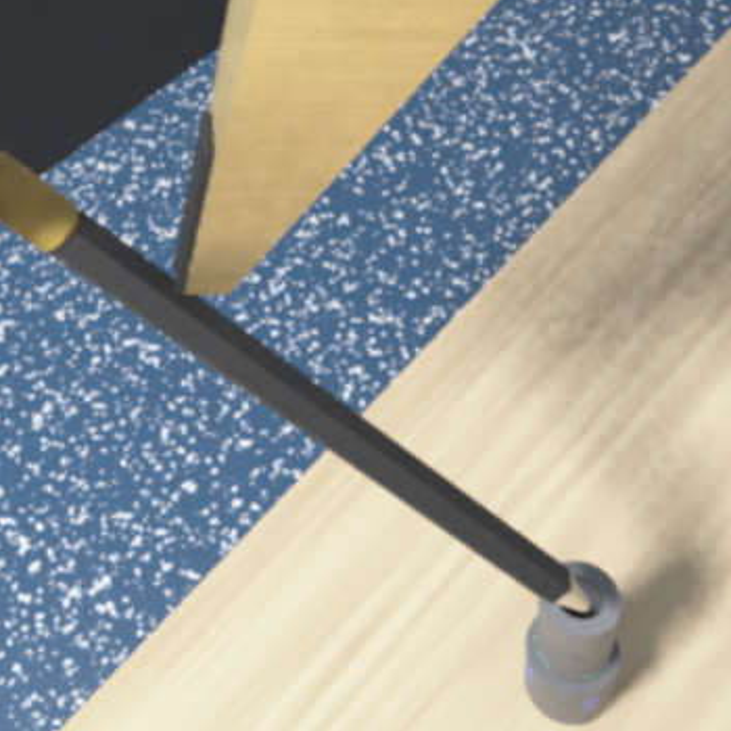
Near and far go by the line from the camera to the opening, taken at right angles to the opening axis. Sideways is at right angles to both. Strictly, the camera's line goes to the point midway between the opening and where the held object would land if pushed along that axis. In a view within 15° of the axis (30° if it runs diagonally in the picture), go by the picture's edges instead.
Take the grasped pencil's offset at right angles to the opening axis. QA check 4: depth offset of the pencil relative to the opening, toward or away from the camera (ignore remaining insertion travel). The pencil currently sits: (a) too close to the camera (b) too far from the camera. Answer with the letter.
a
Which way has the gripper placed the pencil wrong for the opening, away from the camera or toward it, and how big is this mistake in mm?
Toward the camera, 5.5 mm.
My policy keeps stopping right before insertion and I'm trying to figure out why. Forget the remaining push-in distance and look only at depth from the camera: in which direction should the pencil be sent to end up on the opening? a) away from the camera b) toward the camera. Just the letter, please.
a
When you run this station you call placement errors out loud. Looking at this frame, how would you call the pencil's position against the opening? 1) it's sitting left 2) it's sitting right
2
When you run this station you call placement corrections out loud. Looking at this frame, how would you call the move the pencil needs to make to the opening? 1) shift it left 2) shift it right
1
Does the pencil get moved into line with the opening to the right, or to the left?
left
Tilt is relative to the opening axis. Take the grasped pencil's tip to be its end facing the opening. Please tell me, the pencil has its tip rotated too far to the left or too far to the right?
Too far to the right.
